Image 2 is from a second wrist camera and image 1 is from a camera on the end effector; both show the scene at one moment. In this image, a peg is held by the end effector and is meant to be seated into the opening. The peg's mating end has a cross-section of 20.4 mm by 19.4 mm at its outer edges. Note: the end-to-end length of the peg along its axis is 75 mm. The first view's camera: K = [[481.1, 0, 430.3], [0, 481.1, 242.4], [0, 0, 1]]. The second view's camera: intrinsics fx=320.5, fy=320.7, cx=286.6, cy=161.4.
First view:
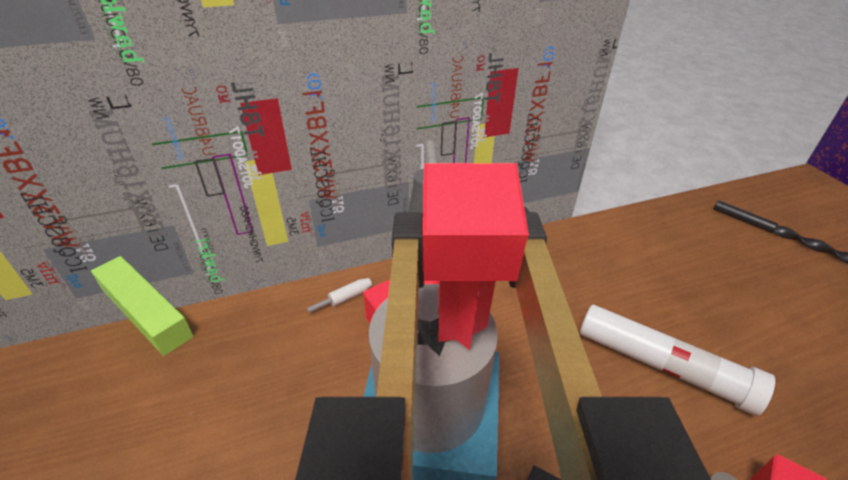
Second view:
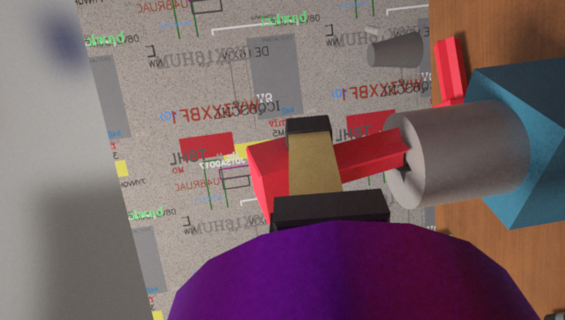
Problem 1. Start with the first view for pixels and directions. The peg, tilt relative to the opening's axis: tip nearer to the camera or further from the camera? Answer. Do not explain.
further
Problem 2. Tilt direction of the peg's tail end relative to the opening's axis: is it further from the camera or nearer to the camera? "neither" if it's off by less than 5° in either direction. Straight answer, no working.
nearer
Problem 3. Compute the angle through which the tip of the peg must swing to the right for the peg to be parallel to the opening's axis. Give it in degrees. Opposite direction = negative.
0
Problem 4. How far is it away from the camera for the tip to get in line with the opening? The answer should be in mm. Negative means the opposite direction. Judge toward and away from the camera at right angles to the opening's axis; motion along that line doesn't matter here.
-1.7
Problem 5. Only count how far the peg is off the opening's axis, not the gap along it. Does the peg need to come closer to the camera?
Yes.
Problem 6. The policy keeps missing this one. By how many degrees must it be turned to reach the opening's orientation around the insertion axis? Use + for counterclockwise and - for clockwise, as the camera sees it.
-7°
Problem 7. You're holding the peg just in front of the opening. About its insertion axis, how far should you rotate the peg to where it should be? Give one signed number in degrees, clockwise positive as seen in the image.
+7°
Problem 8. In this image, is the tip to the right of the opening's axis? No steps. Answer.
yes
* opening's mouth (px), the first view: (433,333)
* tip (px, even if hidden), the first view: (460,327)
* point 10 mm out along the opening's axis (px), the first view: (434,317)
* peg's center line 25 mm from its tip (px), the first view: (463,293)
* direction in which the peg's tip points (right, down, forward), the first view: [0.00, 0.63, 0.78]
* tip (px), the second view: (397,145)
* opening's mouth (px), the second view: (401,162)
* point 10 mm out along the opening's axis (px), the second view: (383,165)
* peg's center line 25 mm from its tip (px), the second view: (354,157)
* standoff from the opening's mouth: 2.7 mm
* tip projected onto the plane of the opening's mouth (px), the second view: (403,144)
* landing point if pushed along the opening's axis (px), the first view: (459,332)
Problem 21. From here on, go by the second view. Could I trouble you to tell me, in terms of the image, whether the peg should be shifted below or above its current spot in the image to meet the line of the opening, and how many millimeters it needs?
Below, 9.1 mm
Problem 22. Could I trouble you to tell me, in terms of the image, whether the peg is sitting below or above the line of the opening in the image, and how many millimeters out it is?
Above, 9.1 mm
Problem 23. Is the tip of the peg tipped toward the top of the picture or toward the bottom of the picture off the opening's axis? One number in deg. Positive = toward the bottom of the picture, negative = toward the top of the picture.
-7
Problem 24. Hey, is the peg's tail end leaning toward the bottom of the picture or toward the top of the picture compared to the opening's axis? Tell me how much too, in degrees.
7° down
